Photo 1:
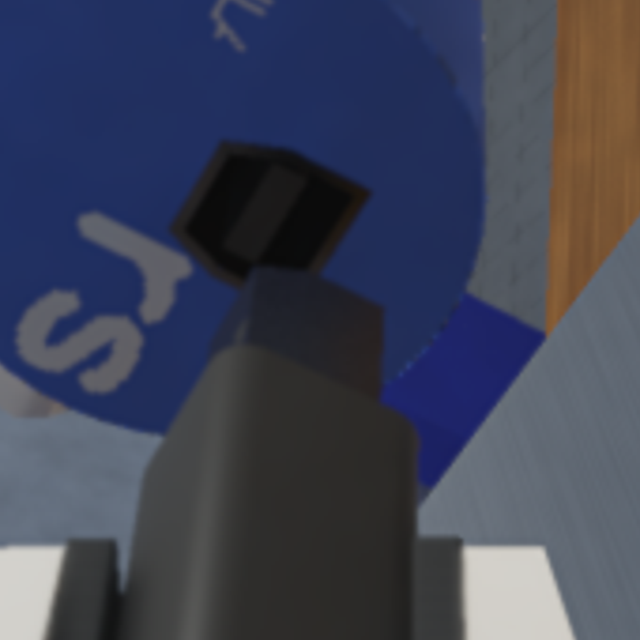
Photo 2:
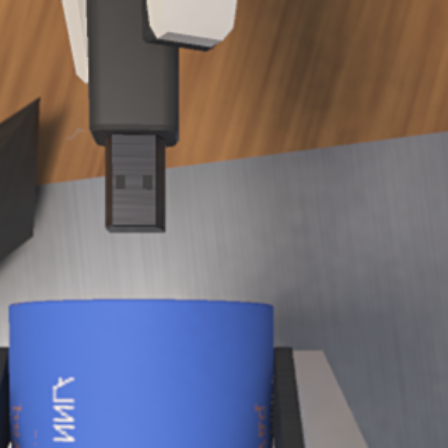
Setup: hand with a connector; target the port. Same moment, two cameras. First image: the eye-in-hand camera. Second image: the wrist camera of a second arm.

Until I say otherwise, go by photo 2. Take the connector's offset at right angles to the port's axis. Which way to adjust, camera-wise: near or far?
Near.
